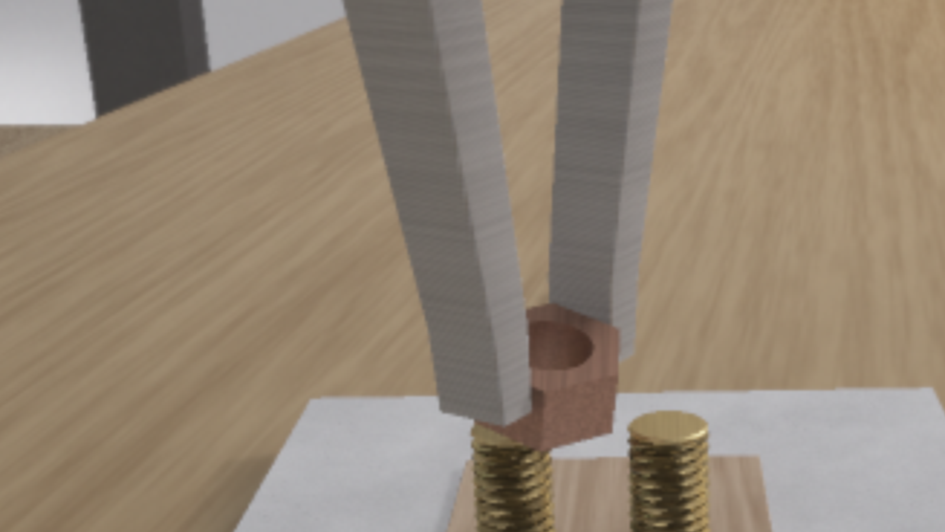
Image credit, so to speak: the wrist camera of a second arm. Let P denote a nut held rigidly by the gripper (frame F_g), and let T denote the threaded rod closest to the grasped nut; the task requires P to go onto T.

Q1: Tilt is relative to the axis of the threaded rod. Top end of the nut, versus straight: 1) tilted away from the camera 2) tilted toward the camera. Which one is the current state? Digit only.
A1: 2
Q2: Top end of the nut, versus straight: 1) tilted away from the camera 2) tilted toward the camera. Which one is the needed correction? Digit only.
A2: 1
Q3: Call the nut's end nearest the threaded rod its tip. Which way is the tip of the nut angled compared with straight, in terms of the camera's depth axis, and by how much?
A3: Away from the camera, 15°
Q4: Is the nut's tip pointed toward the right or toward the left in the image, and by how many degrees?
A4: Toward the left, 5°
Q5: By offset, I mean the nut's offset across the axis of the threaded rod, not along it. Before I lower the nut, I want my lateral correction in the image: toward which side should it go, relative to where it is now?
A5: The left.
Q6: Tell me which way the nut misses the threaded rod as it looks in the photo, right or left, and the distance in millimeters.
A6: Right, 7 millimeters
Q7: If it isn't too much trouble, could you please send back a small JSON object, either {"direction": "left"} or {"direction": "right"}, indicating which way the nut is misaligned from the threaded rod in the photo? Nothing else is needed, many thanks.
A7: {"direction": "right"}
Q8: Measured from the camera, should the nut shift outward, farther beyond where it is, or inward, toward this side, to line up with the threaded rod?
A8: Outward
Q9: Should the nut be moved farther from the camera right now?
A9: Yes
